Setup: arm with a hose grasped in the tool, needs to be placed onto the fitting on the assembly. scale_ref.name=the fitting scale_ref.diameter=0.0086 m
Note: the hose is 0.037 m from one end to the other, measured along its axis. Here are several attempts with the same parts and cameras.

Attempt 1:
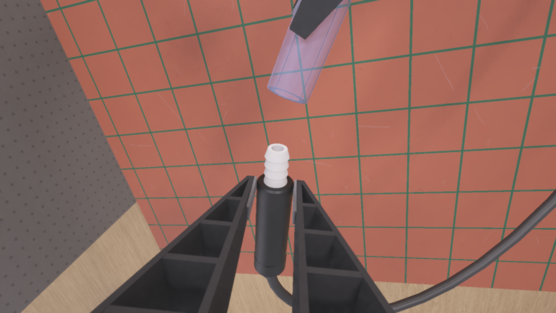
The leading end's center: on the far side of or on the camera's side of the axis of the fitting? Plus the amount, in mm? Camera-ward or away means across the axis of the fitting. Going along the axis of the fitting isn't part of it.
far side, 7.4 mm

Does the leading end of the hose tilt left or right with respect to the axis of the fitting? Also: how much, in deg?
left, 17 deg
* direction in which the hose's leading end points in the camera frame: [-0.36, 0.85, 0.38]

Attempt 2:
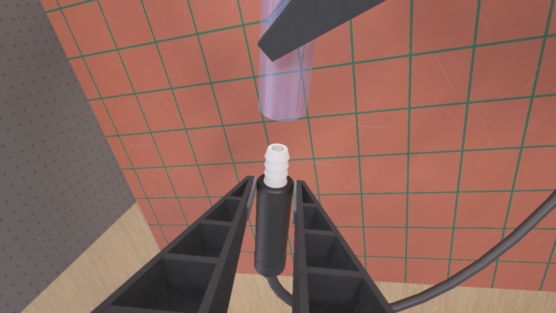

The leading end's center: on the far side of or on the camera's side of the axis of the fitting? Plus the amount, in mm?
camera's side, 2.2 mm

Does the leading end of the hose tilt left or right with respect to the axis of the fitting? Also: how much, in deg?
left, 1 deg
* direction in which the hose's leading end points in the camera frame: [-0.06, 0.76, 0.65]

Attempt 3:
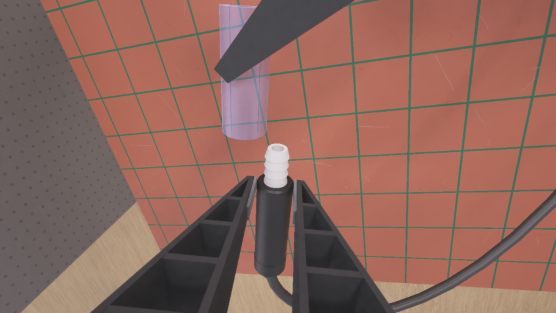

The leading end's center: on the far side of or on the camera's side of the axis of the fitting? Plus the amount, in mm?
far side, 1.4 mm

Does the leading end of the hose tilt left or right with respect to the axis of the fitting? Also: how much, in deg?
0 deg
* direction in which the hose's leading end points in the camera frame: [-0.07, 0.88, 0.48]

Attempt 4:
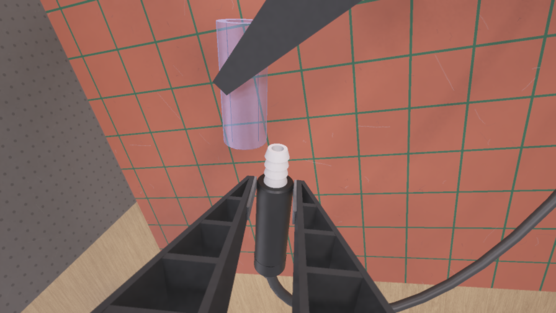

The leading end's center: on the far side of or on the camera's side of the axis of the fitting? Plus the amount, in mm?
far side, 1.9 mm

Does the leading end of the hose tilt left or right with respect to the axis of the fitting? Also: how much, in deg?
right, 2 deg
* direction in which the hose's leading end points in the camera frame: [-0.03, 0.87, 0.49]

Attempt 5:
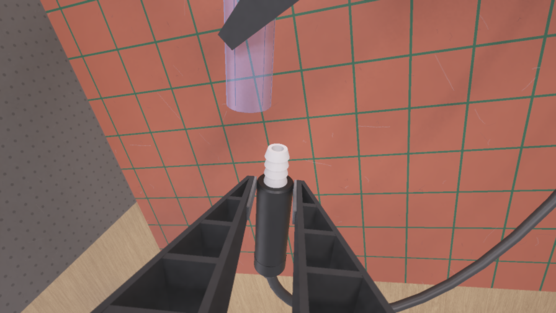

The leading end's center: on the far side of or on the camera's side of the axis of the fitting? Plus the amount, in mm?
far side, 4.5 mm

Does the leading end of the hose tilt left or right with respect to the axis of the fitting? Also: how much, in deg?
0 deg
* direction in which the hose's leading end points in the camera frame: [-0.06, 0.86, 0.51]

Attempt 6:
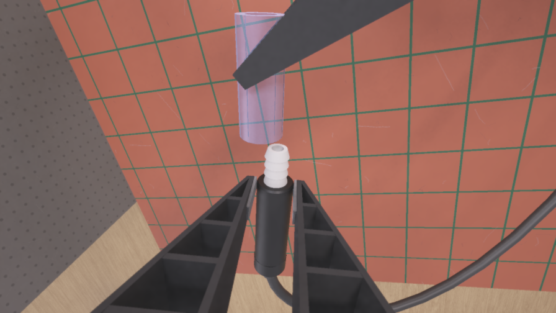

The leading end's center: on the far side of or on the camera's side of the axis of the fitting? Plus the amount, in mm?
far side, 2.1 mm

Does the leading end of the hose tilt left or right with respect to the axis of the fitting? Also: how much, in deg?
right, 2 deg
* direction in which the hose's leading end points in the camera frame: [-0.03, 0.87, 0.49]
